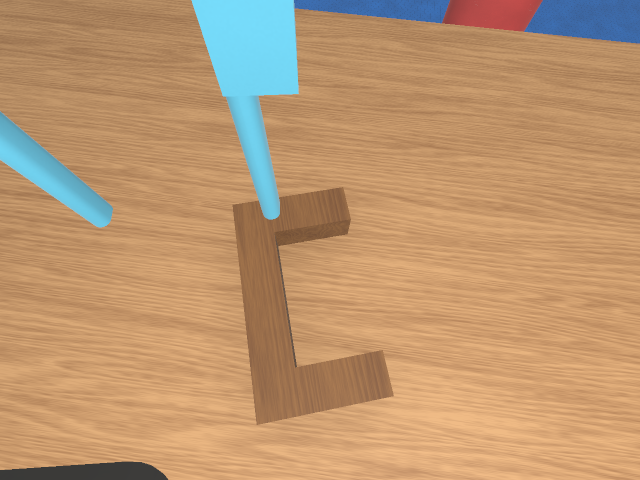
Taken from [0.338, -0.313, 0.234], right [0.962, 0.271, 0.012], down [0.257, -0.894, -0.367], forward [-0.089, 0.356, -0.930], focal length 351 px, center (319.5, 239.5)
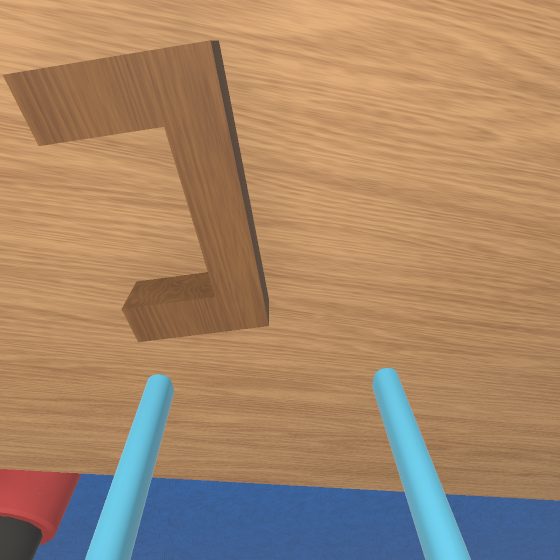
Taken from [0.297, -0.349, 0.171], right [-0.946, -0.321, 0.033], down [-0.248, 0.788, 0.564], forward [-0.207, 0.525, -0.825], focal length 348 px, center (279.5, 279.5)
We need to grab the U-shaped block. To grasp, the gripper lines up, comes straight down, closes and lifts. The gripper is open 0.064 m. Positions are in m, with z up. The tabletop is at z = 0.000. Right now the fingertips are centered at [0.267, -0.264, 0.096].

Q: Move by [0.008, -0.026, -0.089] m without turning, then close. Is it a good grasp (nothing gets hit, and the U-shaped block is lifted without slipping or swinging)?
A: No
